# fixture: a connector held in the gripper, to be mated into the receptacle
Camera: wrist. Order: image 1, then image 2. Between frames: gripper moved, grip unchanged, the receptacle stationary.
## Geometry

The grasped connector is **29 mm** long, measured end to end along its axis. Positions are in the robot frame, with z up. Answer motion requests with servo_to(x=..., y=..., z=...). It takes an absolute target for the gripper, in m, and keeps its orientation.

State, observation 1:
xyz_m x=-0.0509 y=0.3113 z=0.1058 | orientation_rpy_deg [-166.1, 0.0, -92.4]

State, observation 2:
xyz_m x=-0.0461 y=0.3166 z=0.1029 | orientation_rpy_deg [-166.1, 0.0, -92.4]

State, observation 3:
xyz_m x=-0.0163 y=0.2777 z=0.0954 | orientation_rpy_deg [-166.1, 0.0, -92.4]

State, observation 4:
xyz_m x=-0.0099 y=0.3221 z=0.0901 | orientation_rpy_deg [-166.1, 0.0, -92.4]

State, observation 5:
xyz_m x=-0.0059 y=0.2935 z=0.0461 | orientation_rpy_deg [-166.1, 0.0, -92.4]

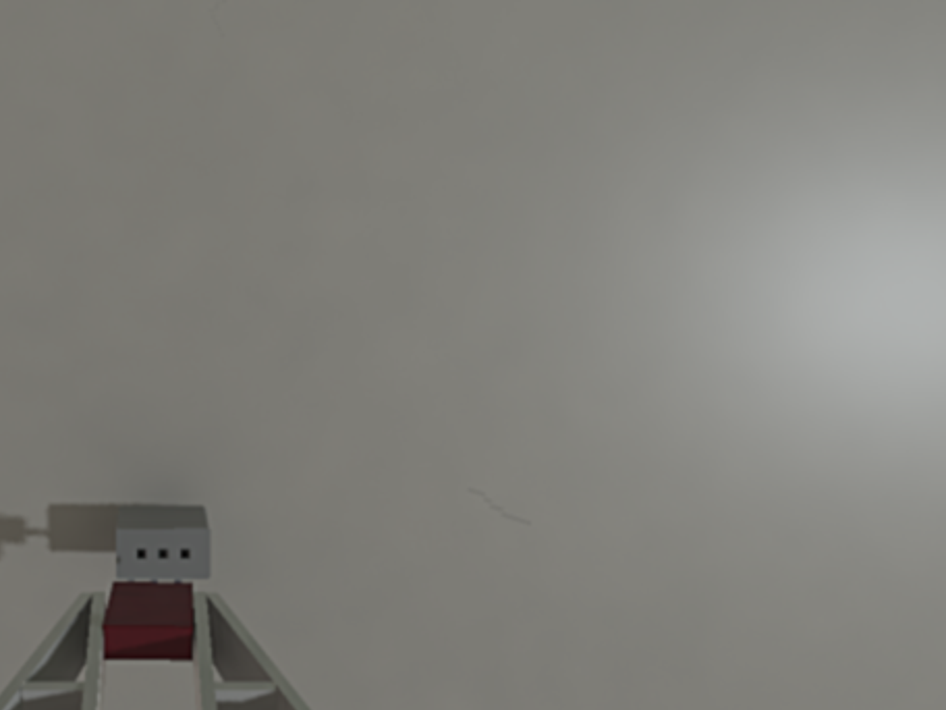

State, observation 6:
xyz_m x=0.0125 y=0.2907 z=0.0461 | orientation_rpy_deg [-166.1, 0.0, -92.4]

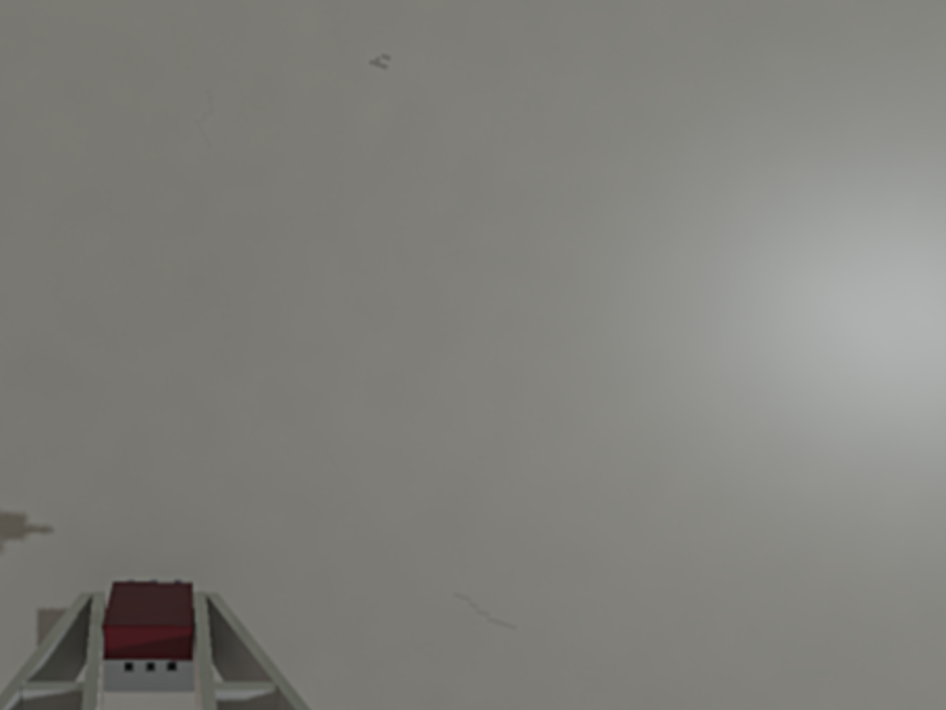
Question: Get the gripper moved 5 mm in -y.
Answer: servo_to(x=0.0125, y=0.2857, z=0.0461)
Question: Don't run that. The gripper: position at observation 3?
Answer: x=-0.0163 y=0.2777 z=0.0954
